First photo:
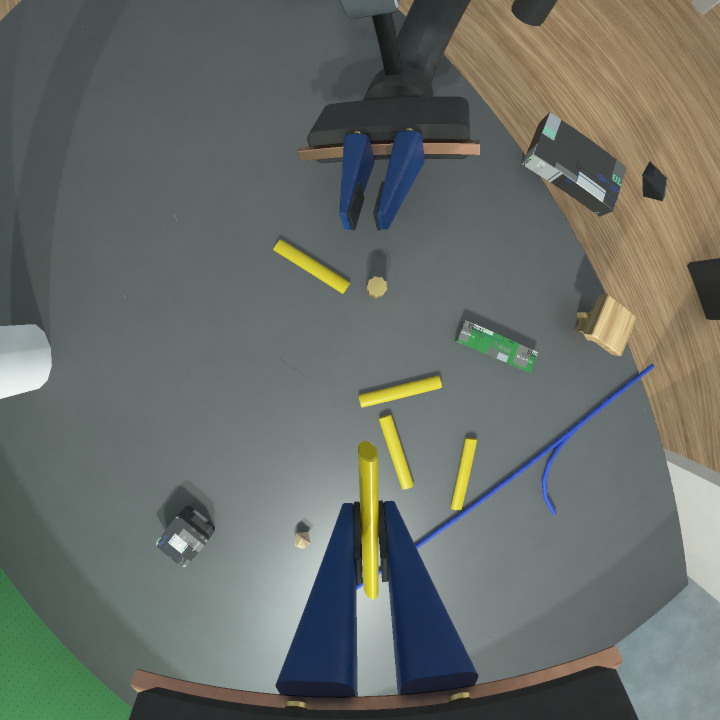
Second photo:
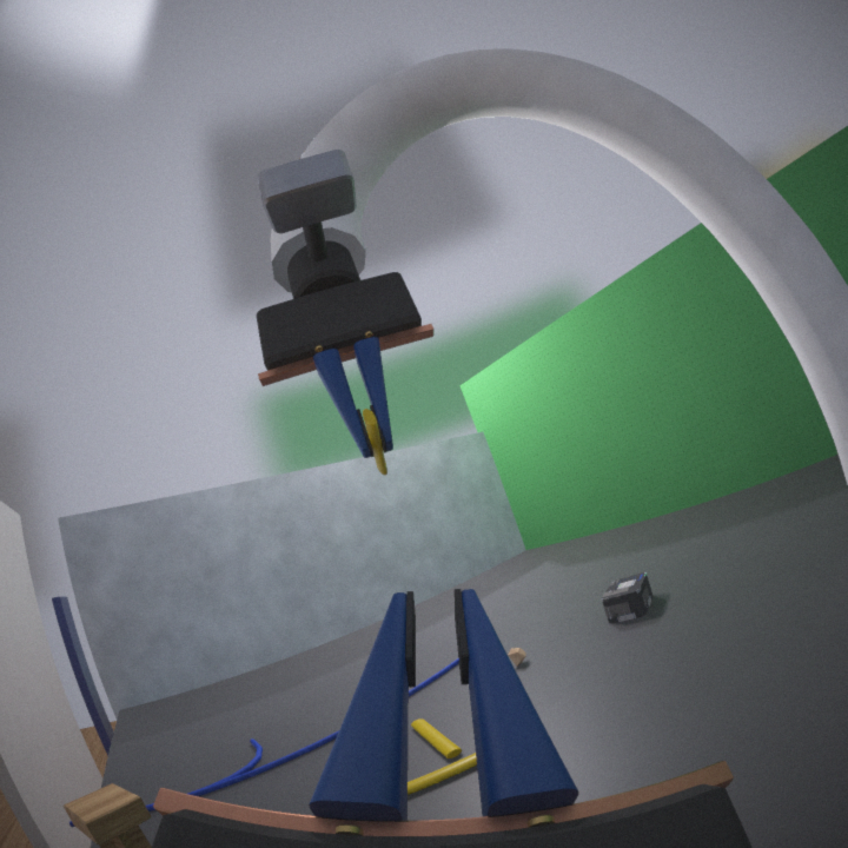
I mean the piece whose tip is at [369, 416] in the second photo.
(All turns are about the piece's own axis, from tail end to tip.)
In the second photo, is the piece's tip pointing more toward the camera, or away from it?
Toward
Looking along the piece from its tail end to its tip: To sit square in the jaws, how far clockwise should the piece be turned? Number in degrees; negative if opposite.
-11
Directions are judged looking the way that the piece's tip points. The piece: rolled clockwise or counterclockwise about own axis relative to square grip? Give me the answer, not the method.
Clockwise
